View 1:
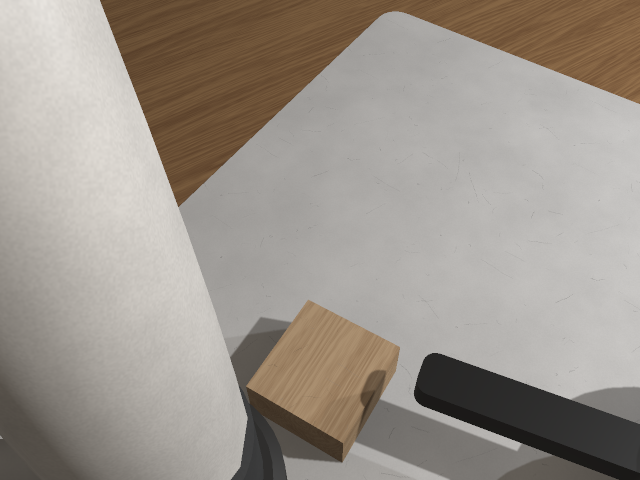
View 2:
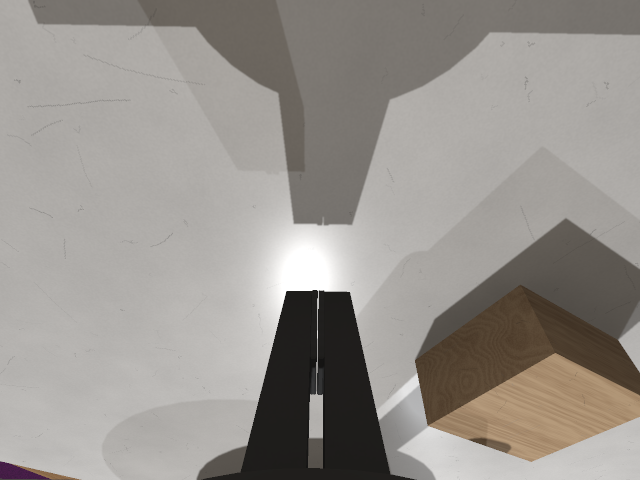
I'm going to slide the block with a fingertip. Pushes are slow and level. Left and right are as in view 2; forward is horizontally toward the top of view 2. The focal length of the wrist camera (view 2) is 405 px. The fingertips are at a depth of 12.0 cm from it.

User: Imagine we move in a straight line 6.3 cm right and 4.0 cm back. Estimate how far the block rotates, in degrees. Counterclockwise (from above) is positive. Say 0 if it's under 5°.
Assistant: 0

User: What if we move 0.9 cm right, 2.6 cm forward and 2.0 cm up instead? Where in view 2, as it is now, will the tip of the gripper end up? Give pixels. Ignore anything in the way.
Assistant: (358, 300)

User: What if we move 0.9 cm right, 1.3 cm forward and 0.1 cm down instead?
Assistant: (351, 276)

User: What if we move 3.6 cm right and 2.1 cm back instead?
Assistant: (427, 352)

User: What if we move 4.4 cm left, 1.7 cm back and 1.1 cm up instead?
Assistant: (171, 375)
